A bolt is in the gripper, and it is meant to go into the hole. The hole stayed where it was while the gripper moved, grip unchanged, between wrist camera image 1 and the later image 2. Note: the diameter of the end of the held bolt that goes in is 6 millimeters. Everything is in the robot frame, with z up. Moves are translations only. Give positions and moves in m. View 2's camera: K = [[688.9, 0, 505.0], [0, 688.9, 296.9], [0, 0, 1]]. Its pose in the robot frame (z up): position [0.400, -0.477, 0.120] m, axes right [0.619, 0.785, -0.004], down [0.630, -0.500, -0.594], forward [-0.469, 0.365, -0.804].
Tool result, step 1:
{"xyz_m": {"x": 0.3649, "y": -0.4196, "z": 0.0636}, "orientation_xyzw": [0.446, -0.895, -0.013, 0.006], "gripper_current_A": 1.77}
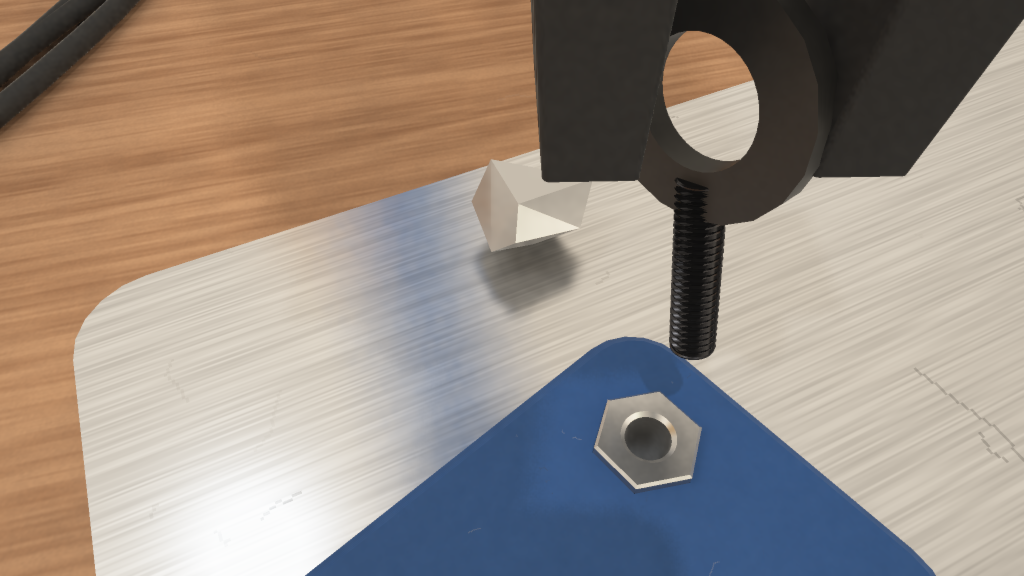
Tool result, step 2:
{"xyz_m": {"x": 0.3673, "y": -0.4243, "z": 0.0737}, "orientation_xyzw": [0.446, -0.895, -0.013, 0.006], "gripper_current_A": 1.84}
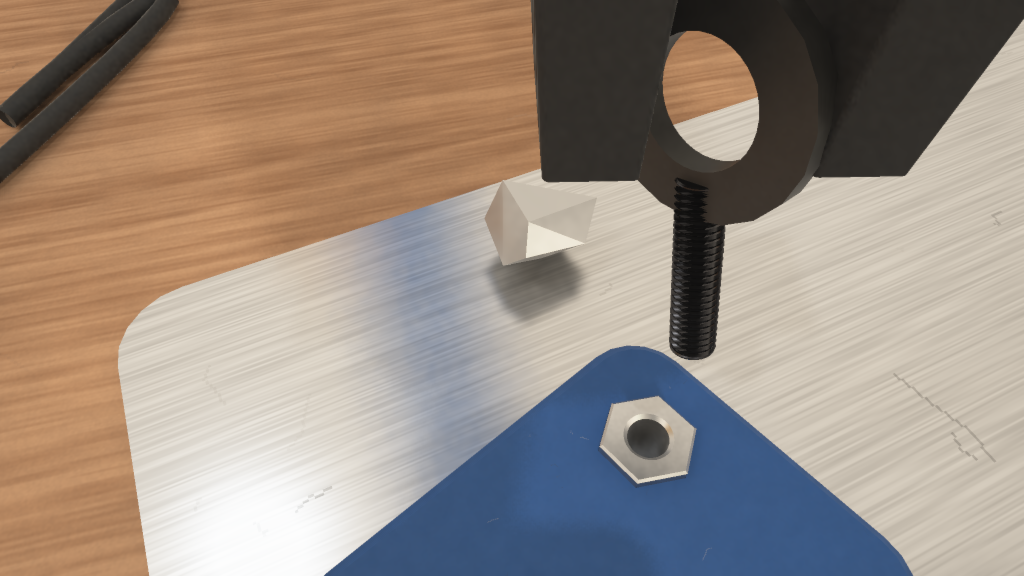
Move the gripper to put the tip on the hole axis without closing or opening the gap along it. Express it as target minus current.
{"x": 0.0004, "y": -0.0033, "z": 0.0000}
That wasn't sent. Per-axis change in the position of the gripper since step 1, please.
{"x": 0.0024, "y": -0.0047, "z": 0.0101}
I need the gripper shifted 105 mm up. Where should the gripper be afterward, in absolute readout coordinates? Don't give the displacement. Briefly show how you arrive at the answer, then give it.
Now at {"x": 0.3673, "y": -0.4243, "z": 0.0737}
Move by {"x": 0.0000, "y": 0.0000, "z": 0.1050}
x: 0.3673 + 0.0000 = 0.3673
y: -0.4243 + 0.0000 = -0.4243
z: 0.0737 + 0.1050 = 0.1787
So: {"x": 0.3673, "y": -0.4243, "z": 0.1787}
